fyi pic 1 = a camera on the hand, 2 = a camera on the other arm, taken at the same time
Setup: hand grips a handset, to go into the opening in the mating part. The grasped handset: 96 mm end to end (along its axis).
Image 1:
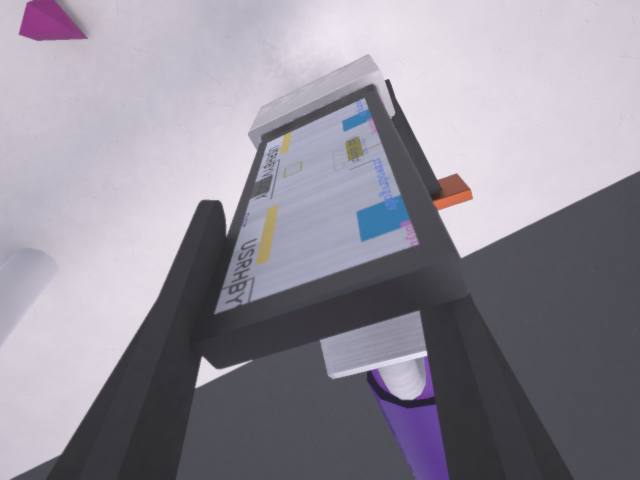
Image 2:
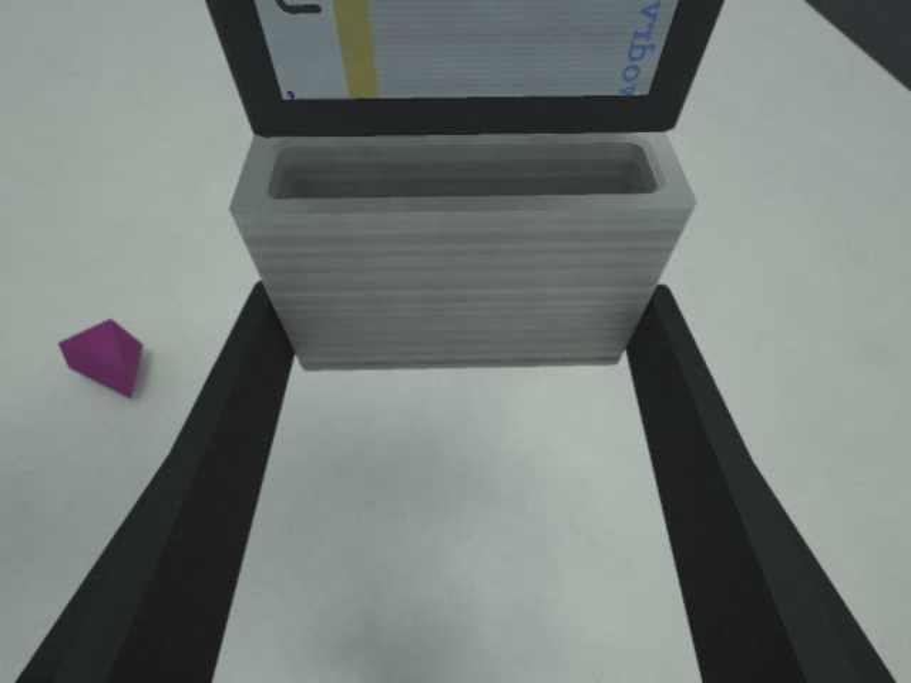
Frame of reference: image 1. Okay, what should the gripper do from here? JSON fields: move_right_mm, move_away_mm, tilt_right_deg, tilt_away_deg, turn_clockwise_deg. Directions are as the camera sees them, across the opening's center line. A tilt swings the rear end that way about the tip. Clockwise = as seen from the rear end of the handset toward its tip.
{"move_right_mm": 0.1, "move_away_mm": 0.4, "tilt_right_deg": 0, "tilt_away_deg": -1, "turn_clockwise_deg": 0}

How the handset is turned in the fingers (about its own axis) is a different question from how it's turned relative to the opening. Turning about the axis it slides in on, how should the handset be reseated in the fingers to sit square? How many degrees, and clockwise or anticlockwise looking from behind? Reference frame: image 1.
26 degrees clockwise

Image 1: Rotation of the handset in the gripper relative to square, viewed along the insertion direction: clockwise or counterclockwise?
Counterclockwise
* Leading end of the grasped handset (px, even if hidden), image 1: (319, 128)
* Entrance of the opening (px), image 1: (320, 124)
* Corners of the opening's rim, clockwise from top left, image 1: (258, 137), (374, 82), (384, 110), (271, 160)
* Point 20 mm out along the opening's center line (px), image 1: (320, 142)
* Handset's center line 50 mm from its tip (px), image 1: (320, 191)
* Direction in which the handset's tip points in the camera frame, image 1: [0.00, -0.59, 0.81]
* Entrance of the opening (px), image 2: (462, 164)
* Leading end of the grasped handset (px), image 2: (464, 113)
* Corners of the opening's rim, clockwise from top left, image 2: (277, 141), (642, 137), (663, 189), (262, 195)
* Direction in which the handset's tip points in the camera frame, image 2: [0.00, 0.56, 0.83]
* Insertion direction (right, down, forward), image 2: [0.00, 0.57, 0.82]
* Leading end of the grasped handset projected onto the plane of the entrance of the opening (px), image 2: (463, 162)
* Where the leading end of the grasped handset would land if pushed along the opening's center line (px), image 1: (320, 123)
